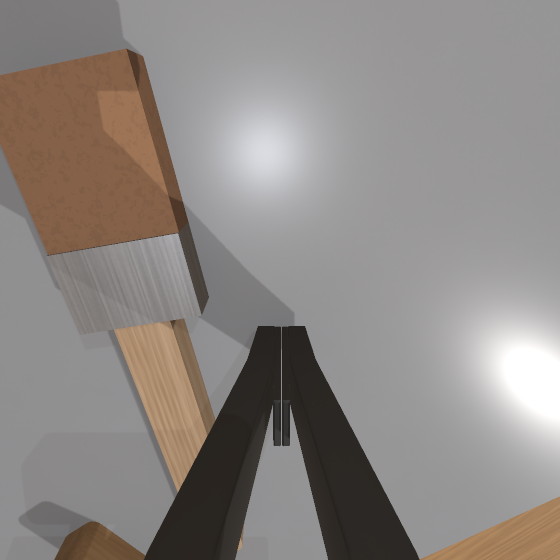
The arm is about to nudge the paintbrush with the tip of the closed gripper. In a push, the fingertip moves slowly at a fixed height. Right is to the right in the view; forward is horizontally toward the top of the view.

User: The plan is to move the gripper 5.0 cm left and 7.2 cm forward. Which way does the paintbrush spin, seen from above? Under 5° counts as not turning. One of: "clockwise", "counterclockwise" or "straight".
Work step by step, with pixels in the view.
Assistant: The push goes from (281, 345) to (93, 115).
In the view, it goes mostly up.
The center of mass is at (151, 326).
The push's line passes right of the center of mass.
Pushing up, right of the center of mass, turns it counterclockwise.
Answer: counterclockwise

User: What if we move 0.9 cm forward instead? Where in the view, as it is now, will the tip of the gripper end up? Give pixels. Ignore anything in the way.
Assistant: (281, 322)
